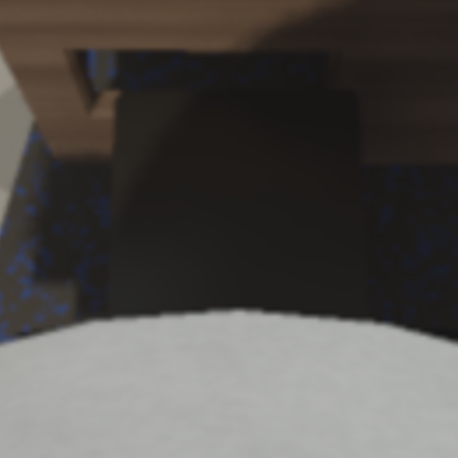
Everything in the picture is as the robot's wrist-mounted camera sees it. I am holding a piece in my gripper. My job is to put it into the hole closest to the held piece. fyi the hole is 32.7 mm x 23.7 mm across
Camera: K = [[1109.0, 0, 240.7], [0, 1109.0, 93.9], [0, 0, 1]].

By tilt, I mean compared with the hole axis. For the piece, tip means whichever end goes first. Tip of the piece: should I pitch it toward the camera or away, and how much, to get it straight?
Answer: Away, 3°
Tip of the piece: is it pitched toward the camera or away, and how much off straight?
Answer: Toward, 3°
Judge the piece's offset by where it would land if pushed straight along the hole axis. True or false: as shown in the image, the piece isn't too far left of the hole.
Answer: True
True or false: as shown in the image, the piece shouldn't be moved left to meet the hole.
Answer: False
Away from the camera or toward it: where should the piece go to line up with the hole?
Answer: Toward it
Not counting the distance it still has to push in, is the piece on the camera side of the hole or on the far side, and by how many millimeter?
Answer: On the far side, 5.5 mm.
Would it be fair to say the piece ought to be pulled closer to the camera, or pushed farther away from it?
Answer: pulled
